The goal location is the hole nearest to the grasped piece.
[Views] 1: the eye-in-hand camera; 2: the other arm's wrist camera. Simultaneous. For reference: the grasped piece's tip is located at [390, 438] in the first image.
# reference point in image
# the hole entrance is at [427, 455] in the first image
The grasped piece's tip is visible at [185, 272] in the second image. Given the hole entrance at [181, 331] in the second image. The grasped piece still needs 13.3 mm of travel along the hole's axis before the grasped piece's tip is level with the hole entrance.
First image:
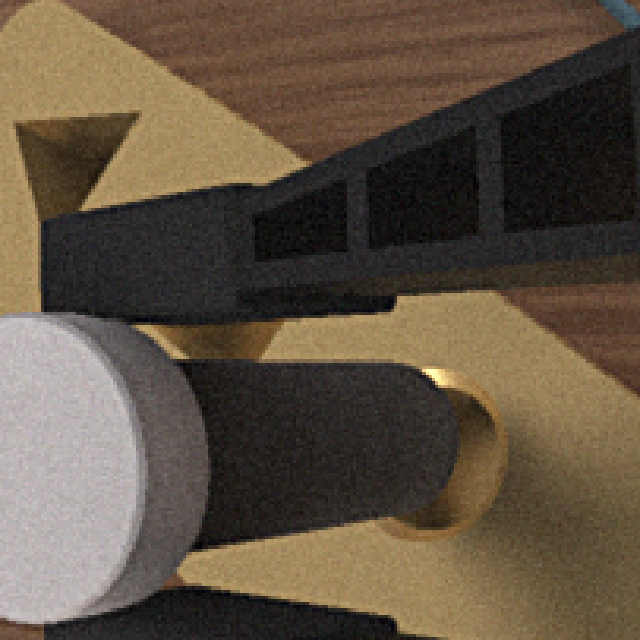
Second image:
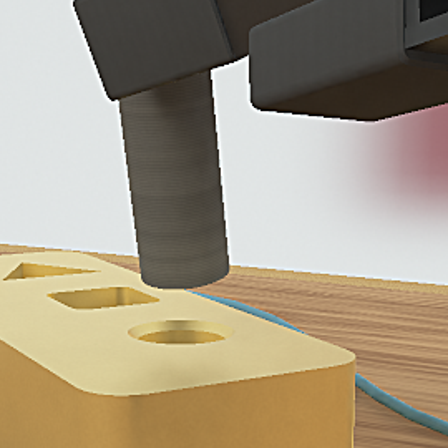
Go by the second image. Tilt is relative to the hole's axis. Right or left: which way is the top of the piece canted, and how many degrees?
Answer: Left, 5.8 degrees
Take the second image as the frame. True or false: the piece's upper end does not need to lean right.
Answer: false
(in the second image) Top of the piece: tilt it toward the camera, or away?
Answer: Away
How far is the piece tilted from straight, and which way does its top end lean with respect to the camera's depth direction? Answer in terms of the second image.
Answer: 10.6 degrees, top end toward the camera
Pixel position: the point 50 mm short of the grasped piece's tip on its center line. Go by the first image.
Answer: [151, 458]
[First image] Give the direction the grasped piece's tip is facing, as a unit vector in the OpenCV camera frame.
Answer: [0.68, -0.02, 0.74]
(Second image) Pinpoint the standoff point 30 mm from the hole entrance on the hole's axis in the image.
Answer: [180, 195]
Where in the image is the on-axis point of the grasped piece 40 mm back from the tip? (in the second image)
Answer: [164, 89]
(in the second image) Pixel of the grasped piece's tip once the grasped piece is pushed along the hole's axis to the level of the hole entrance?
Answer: [185, 332]
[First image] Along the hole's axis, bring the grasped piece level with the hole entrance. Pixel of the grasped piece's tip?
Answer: [434, 455]
